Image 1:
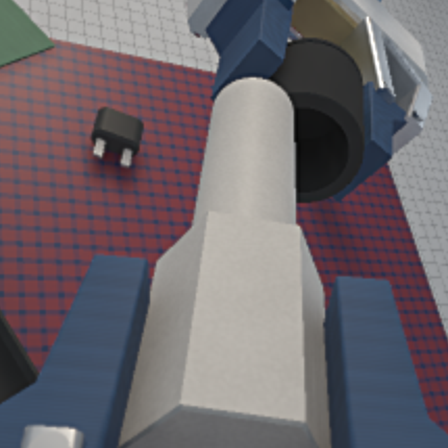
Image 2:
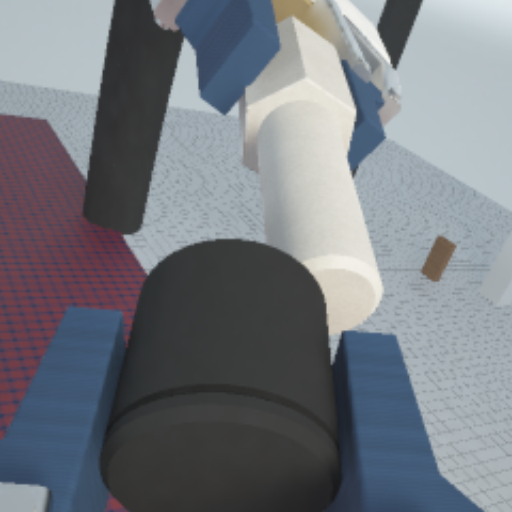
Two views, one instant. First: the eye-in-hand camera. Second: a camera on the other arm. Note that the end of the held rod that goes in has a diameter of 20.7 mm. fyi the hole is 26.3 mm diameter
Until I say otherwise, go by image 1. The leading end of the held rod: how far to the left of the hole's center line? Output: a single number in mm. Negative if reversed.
+14.0
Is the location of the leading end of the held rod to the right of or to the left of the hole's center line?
Left
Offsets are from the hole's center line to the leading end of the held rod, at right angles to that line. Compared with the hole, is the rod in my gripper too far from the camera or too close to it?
It's too close to the camera.
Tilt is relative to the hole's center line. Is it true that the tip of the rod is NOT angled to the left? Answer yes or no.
no
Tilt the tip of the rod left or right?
Right
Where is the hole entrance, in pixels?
(300, 152)
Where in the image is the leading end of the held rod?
(252, 114)
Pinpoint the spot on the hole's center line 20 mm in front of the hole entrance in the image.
(294, 196)
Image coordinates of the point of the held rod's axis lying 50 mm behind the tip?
(243, 243)
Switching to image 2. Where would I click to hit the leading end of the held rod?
(327, 304)
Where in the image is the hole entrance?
(232, 314)
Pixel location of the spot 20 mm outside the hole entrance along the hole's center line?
(237, 248)
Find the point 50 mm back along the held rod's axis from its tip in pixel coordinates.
(300, 158)
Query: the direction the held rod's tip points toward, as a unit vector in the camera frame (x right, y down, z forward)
[0.02, 0.75, -0.66]
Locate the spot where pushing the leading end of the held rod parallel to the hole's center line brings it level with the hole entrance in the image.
(328, 316)
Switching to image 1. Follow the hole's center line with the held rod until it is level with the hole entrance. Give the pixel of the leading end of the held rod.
(254, 107)
